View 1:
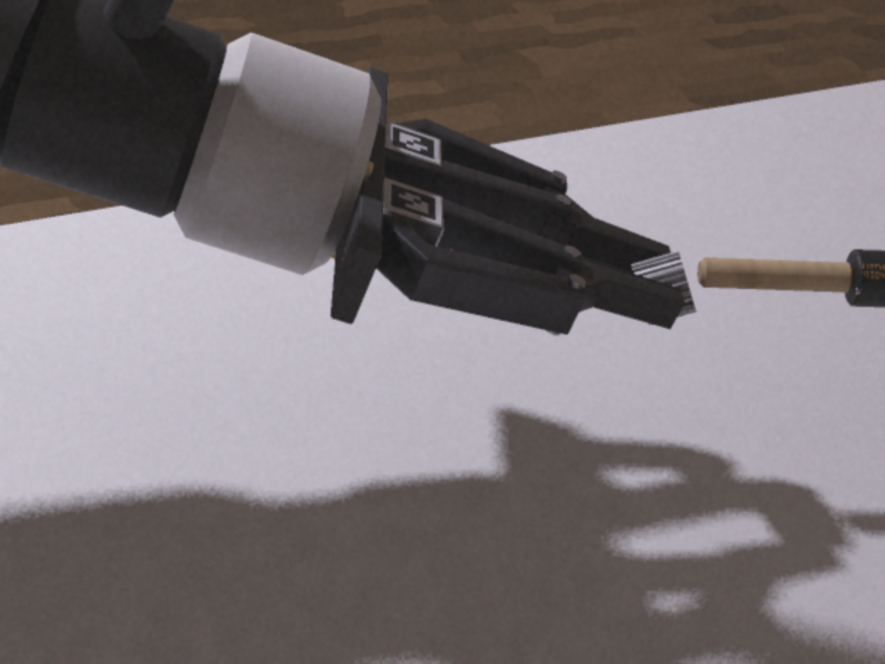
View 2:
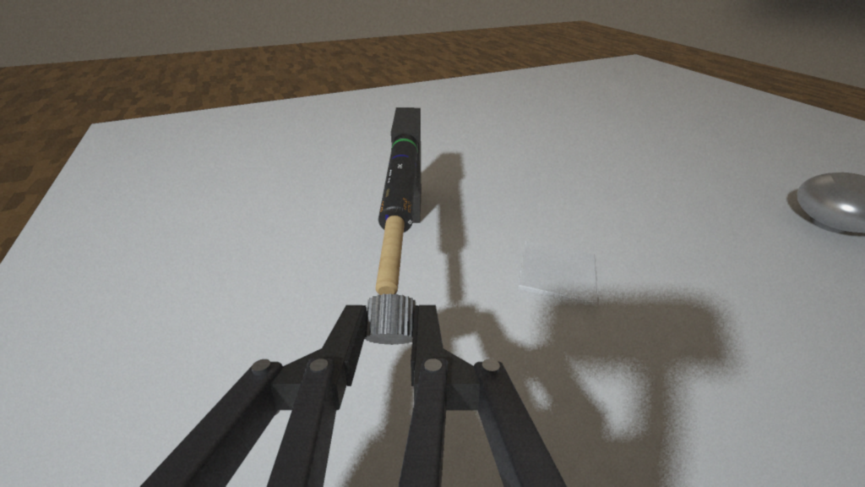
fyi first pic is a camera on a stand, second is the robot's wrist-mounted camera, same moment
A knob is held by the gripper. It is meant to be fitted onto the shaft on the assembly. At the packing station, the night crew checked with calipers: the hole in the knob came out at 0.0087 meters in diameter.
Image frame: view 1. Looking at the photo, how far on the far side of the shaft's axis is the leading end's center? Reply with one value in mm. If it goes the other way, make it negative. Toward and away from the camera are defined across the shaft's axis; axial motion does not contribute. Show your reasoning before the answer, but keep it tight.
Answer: View 1: leading end at [687, 281], shaft at [699, 272]
View 2: leading end at [392, 301], shaft at [386, 291]
Let g be the gap along the axis, d the offset away from view 1's camera, and s the offset downward in view 1
s ≈ 2.7 mm
In view 1 it looks 3.0 mm out along the axis: 0.98 g + 0.19 d = 3.0
In view 2 it looks 2.5 mm across the axis (right is positive): -0.77 d + 0.63 s = 2.5
Solving: g = 3.3 mm, d = -1.0 mm
Final answer: -1.0
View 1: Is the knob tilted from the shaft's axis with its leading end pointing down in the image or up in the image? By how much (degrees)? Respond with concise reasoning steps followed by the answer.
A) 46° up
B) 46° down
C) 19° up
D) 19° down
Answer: Leading end at [687, 281]
10 mm back along its center line: [652, 291]
If it were straight, that would be at [651, 280]
The difference has a component of 11.5 px down in the image
At about 3.64 px/mm, that's 11.5 / 3.64 = 3.2 mm
Its rear end leans asin(3.2 / 10) = 19° that way, so its leading end points up in the image
Final answer: C
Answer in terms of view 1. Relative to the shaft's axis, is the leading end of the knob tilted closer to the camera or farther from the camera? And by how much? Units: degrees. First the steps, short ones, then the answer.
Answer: If it were straight, the knob would be seen about 79° from end-on
It's seen about 90° from end-on
Its rear end leans 90 - 79 = 11° farther from the camera, so its leading end points closer to the camera
Final answer: closer, 11°
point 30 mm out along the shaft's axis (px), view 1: [590, 268]
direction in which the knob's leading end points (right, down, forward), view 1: [0.95, -0.28, -0.15]
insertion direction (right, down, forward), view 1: [1.00, 0.04, 0.03]
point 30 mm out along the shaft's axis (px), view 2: [376, 366]
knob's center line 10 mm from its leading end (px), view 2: [390, 329]
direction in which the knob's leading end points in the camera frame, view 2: [0.00, -0.88, 0.47]
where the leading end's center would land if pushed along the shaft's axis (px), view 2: [392, 294]
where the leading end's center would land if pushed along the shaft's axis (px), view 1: [699, 281]
